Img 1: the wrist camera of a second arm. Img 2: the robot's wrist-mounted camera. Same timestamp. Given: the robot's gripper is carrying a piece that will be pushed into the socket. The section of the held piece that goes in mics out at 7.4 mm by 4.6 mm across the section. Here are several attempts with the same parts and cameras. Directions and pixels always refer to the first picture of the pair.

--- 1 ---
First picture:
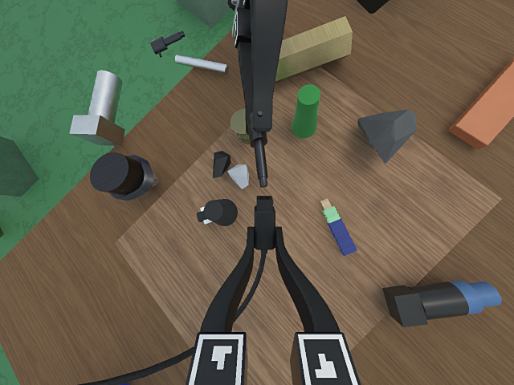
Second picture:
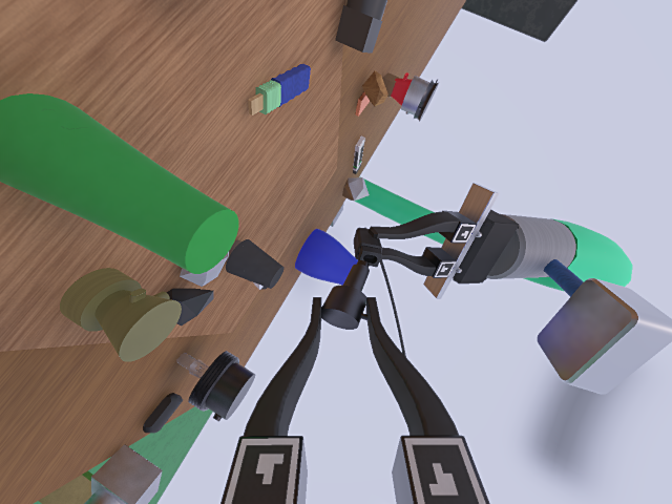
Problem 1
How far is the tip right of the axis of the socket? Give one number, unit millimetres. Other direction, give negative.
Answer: -0.5

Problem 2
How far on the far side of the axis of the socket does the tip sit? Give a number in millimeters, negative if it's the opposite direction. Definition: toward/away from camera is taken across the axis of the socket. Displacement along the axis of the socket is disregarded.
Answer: 5.1

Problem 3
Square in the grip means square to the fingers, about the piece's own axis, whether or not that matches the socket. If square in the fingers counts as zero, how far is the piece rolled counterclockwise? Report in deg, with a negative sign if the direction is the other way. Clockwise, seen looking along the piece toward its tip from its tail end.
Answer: -5
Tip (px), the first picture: (263, 186)

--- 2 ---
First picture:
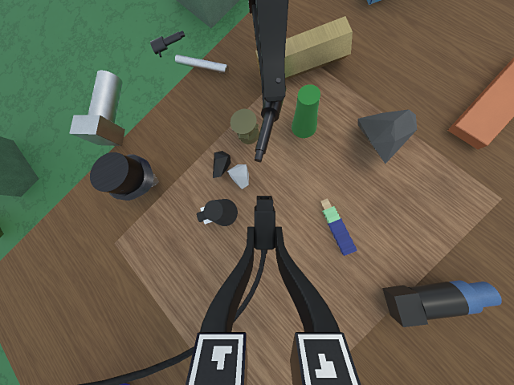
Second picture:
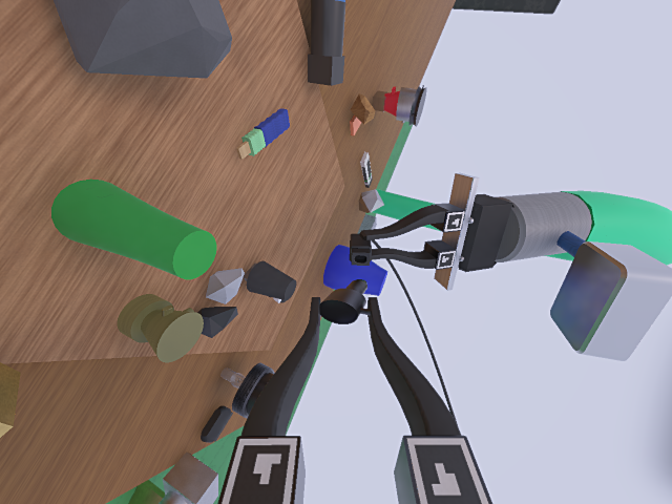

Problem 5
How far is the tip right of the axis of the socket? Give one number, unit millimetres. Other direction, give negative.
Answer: -4.2

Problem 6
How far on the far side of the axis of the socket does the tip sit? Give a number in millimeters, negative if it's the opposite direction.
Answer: -0.1

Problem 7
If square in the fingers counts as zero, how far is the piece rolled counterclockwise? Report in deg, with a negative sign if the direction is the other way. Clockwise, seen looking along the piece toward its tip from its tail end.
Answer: -3
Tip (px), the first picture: (257, 160)

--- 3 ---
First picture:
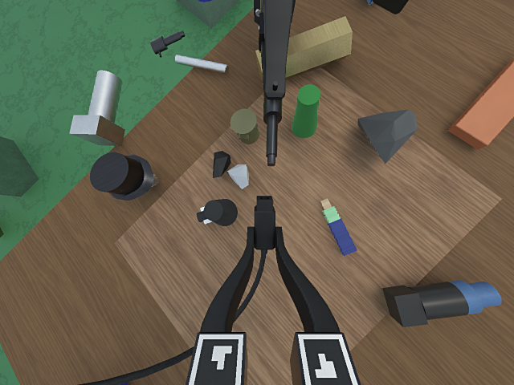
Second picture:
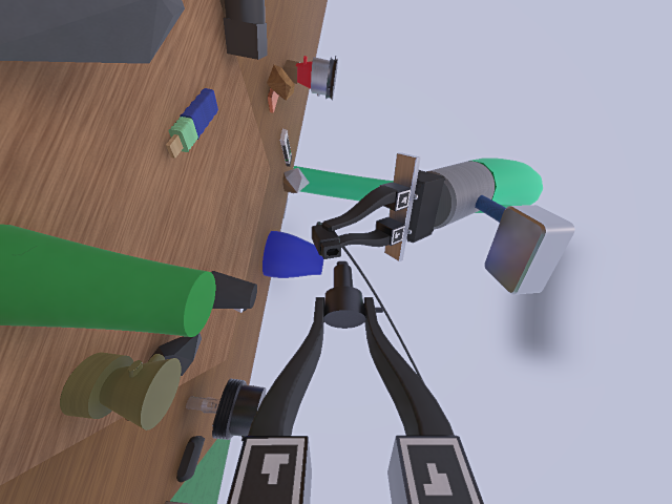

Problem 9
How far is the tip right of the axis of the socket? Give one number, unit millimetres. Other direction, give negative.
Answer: 4.1

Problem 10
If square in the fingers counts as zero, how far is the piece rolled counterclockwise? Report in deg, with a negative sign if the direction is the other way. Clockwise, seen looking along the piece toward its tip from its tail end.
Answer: 0
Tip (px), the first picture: (271, 164)

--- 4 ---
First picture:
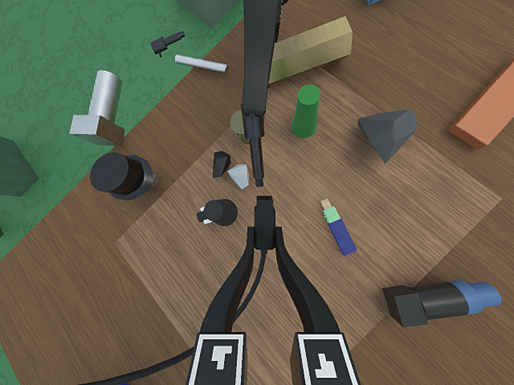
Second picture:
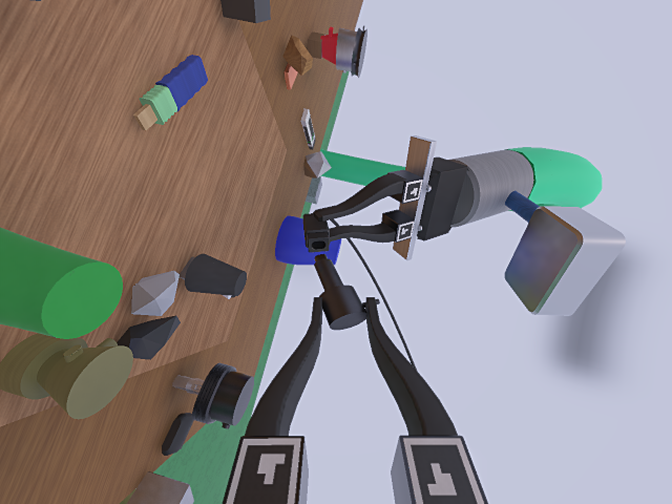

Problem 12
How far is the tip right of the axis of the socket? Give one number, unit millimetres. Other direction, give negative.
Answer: -3.0

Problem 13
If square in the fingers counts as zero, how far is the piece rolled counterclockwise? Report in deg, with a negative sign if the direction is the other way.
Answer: -2
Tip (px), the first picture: (259, 185)

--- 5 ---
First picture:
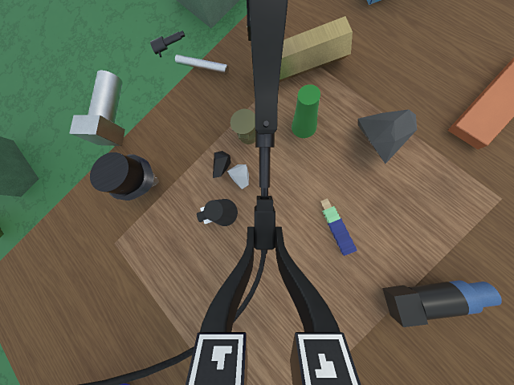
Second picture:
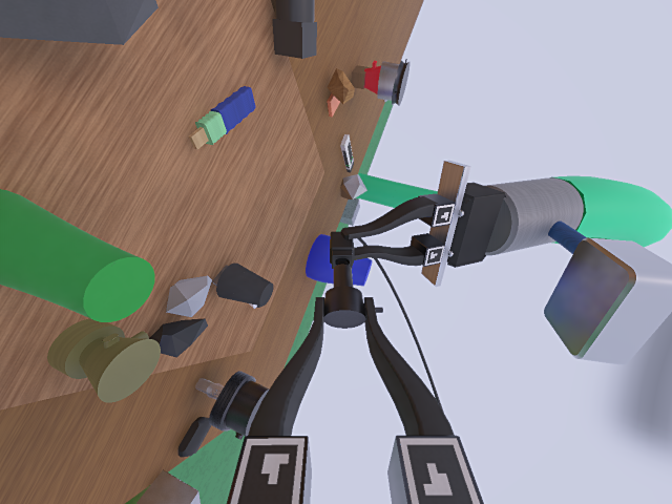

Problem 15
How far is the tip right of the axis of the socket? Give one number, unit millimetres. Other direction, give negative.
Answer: 0.0

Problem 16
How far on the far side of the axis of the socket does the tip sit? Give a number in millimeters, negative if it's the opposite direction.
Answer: 0.0

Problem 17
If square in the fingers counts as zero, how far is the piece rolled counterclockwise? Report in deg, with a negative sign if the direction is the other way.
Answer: 0
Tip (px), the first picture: (264, 195)

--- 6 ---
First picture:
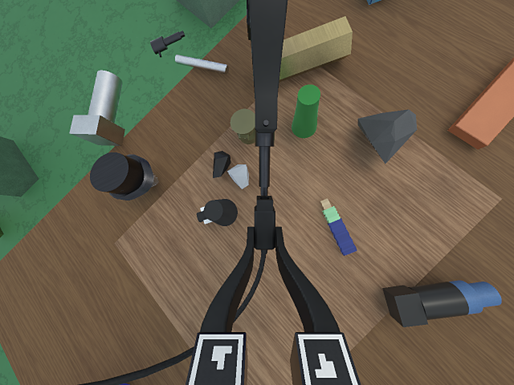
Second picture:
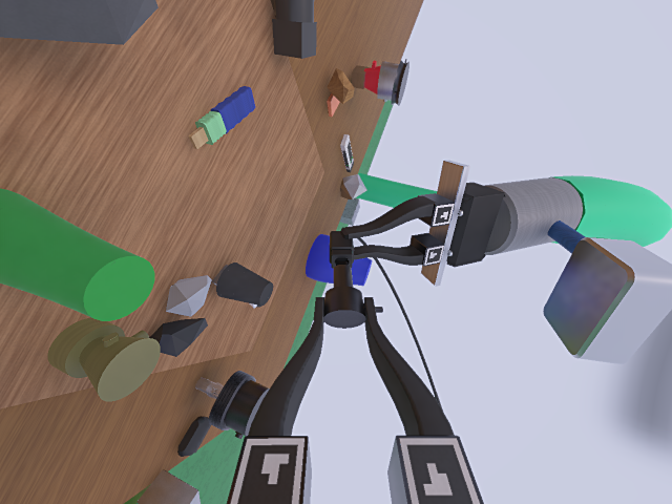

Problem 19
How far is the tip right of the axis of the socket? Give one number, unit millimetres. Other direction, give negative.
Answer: -0.3

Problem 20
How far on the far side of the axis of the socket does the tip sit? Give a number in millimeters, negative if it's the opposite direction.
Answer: -0.2

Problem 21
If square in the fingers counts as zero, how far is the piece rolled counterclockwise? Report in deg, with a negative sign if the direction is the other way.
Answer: 0
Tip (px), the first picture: (264, 194)
